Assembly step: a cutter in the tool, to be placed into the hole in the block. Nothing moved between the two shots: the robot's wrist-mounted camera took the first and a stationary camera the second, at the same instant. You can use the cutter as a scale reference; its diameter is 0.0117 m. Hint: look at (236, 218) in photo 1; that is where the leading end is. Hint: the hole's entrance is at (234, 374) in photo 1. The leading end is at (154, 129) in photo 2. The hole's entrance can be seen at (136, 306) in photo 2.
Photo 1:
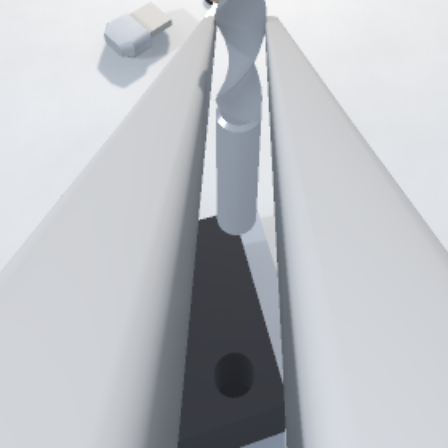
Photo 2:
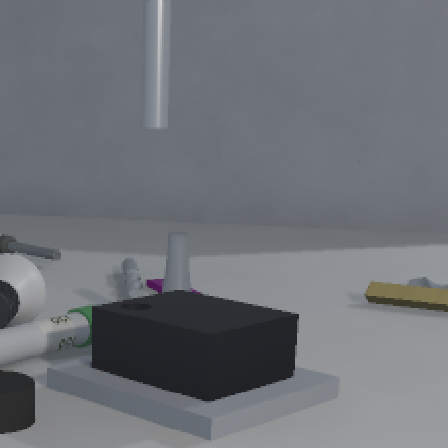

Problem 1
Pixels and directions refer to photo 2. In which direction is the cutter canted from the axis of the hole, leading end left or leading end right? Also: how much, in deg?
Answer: 0°
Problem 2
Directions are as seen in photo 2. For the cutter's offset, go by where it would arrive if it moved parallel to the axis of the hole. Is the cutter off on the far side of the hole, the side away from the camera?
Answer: No
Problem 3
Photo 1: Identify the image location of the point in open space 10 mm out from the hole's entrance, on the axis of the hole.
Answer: (234, 363)
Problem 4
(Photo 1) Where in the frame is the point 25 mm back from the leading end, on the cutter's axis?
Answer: (237, 171)
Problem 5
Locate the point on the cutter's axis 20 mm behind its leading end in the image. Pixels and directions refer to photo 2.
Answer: (155, 80)
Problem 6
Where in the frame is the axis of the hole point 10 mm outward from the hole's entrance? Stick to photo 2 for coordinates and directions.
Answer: (136, 285)
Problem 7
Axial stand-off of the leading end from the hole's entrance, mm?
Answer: 81.3 mm
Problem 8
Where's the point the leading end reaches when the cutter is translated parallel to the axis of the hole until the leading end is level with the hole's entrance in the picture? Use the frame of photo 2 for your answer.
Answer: (150, 312)
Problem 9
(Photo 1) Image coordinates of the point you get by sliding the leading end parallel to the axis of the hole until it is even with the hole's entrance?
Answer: (236, 331)
